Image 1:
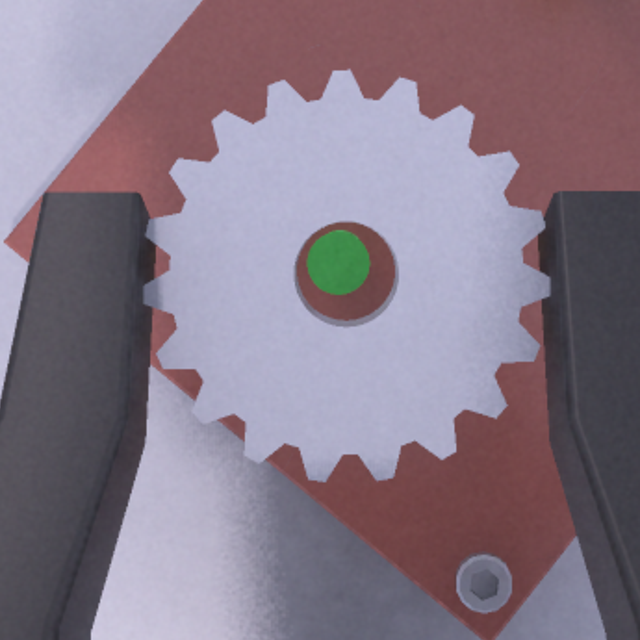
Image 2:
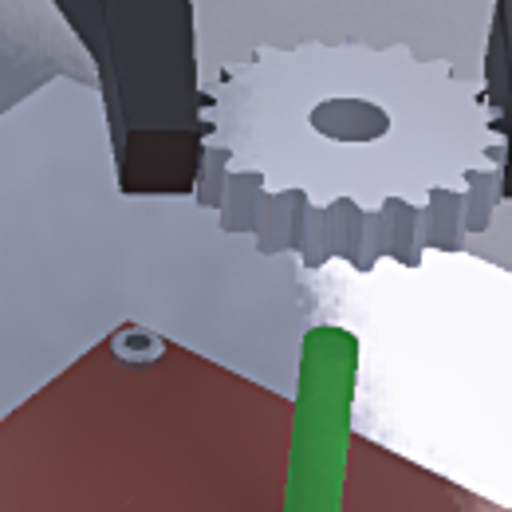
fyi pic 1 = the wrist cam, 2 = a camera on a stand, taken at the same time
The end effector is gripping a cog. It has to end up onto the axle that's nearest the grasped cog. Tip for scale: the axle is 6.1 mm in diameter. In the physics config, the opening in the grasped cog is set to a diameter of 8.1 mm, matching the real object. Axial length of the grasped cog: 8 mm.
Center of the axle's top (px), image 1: [338, 263]
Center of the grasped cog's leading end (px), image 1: [345, 270]
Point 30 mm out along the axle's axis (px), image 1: [336, 274]
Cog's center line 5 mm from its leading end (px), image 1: [346, 272]
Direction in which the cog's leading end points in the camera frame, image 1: [0.01, 0.09, 1.00]
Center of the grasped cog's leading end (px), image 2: [343, 180]
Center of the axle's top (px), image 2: [331, 343]
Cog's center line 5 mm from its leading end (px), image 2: [347, 140]
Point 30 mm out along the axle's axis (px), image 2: [358, 114]
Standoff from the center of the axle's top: 21.7 mm
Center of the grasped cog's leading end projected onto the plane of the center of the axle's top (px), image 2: [324, 342]
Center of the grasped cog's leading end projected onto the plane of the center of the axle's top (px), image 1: [346, 263]
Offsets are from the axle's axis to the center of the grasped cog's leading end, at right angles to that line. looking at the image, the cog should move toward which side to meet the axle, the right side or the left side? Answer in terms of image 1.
the left side
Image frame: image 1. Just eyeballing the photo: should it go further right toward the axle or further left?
It should go further left.
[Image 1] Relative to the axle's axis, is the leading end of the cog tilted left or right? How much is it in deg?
0°
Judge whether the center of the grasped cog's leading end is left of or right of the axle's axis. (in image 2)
Left
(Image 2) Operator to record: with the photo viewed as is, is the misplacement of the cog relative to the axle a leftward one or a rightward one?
Leftward
